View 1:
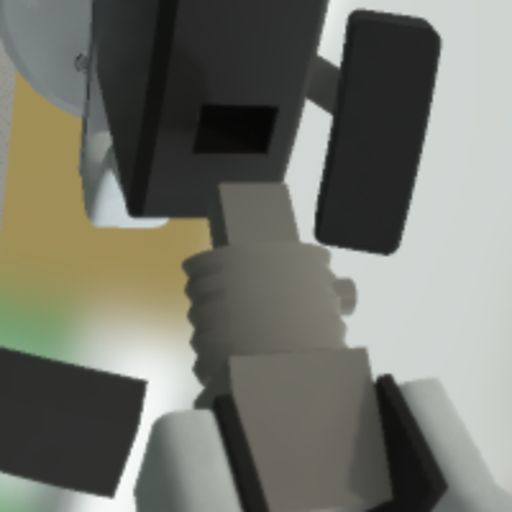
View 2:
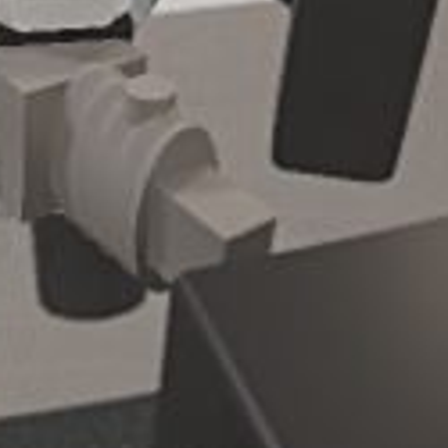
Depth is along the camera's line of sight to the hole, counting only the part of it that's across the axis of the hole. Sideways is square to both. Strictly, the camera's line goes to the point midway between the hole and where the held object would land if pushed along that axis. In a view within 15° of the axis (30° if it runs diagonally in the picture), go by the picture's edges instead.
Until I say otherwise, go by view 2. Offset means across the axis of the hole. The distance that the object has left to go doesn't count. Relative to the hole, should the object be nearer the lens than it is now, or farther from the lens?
Farther

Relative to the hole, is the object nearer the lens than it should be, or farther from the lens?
Nearer

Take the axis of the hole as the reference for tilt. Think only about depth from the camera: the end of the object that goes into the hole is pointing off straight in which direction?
Away from the camera

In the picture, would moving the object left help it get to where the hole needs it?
No

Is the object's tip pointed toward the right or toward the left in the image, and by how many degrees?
Toward the right, 17°
